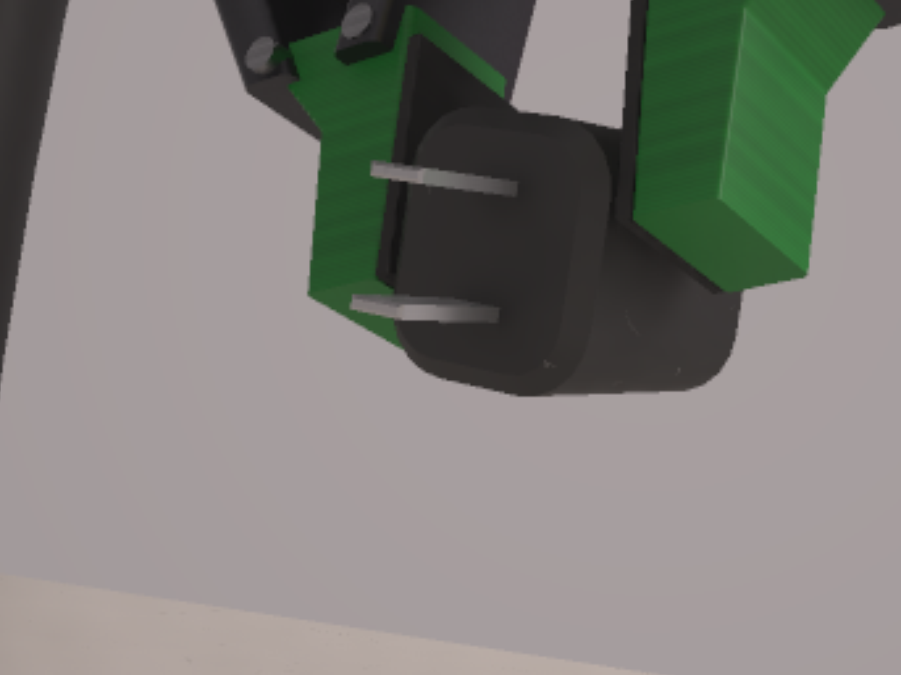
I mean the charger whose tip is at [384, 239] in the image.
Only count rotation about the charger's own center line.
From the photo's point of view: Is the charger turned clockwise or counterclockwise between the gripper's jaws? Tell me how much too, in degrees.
Clockwise, 19°
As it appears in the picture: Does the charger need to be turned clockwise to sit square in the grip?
No
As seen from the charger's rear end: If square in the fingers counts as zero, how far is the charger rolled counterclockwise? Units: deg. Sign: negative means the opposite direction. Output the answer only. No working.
19
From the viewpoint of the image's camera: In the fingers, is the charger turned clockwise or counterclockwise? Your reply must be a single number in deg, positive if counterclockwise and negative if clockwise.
-19
